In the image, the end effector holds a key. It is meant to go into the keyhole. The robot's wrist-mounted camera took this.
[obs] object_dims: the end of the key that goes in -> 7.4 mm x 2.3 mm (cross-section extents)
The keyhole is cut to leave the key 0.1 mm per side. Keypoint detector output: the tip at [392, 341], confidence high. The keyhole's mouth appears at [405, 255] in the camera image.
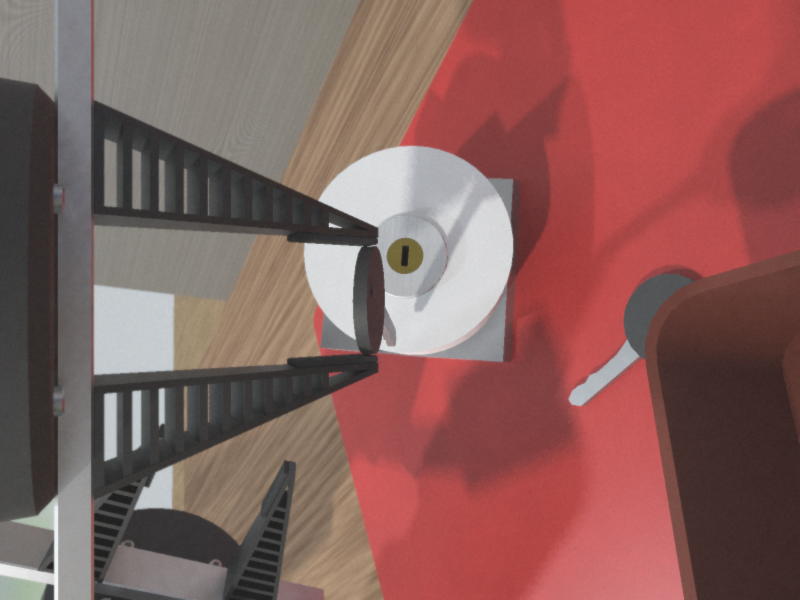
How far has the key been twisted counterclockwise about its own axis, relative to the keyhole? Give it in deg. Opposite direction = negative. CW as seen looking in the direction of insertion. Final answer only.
3

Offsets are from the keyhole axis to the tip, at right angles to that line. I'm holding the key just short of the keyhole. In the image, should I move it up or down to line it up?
up

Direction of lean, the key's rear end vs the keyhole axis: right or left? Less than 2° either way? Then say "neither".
neither

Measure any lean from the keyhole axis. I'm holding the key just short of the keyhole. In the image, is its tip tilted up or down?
Down

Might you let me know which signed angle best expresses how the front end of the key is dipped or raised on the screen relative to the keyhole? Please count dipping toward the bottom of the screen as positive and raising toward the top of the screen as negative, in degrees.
+11°
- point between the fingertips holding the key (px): [371, 299]
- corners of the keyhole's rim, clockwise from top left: [402, 245], [409, 245], [407, 266], [400, 266]
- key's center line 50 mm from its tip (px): [366, 293]
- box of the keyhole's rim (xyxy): [400, 245, 409, 266]
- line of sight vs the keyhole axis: 14°
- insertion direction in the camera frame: [0.14, 0.12, 0.98]
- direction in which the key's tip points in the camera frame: [0.12, 0.31, 0.94]

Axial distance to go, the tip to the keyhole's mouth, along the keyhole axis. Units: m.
Unclear when looking along the axis: probably 0.000 to 0.020 m. A side view would help.
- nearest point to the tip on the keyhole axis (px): [401, 250]
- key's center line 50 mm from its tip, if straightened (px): [360, 331]
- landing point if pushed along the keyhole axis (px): [396, 342]
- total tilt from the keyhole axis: 11°
